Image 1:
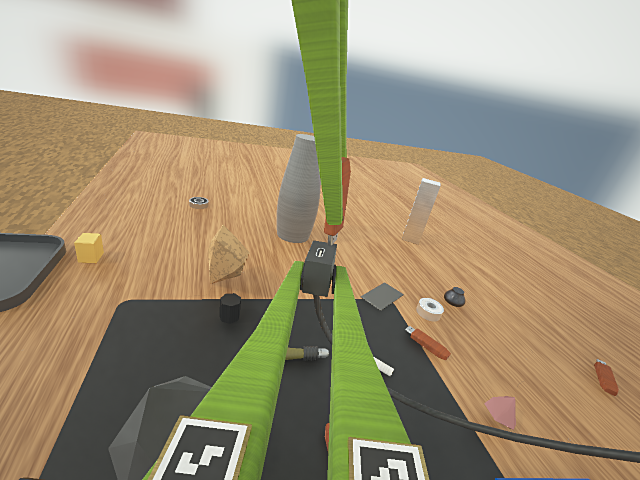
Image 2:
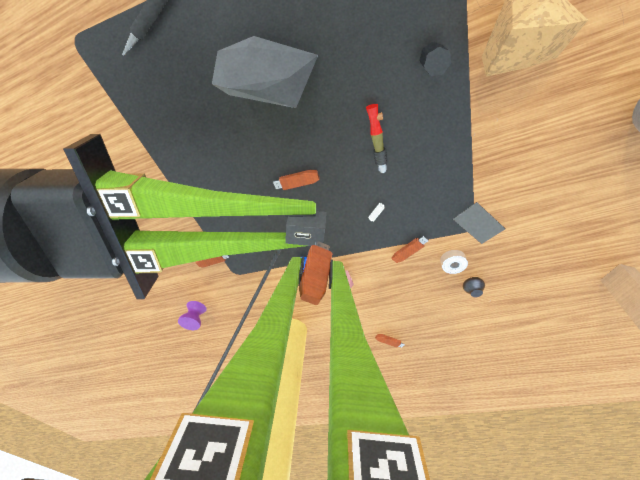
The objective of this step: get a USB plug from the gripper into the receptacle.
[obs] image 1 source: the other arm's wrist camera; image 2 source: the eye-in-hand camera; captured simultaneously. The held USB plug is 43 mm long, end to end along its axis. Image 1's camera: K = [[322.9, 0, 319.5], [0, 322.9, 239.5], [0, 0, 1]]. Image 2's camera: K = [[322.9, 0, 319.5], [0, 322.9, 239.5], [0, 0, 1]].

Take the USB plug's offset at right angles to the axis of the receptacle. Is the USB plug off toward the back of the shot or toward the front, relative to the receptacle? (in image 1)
Toward the back
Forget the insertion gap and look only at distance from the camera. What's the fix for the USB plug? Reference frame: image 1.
Move it toward the camera.
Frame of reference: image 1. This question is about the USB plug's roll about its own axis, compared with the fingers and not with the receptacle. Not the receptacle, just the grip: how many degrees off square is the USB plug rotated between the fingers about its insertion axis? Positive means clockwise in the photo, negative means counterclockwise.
17.0°
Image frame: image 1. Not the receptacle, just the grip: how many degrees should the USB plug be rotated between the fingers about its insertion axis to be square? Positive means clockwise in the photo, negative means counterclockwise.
-17.0°
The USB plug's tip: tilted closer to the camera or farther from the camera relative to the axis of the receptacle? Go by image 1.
Farther
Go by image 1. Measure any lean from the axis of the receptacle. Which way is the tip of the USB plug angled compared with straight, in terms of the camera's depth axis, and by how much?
Away from the camera, 4.5°
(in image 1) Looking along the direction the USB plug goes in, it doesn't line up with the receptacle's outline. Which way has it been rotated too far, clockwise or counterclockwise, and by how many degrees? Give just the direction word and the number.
clockwise 17.0
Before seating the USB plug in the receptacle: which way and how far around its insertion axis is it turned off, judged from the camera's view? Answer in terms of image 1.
clockwise 17.0°
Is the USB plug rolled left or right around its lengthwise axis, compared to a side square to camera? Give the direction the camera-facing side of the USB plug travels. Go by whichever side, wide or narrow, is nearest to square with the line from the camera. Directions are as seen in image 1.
Left
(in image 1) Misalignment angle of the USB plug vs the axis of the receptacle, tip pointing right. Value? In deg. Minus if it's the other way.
0.5
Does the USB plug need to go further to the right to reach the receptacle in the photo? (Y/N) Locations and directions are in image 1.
N
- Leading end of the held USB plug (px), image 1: (332, 242)
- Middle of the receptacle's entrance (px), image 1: (320, 252)
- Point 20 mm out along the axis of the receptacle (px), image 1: (324, 213)
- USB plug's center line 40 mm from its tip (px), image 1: (341, 165)
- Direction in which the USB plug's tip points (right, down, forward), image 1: [-0.08, 0.85, 0.51]
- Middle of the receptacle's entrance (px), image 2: (302, 235)
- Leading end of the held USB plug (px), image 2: (322, 244)
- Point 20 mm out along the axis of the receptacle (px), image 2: (298, 258)
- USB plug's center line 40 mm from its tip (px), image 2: (311, 295)
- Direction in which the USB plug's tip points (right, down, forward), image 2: [0.13, -0.56, 0.81]
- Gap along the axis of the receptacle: 0.9 mm
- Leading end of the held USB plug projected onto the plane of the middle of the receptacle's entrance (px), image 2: (322, 243)
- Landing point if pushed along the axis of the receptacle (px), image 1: (331, 243)
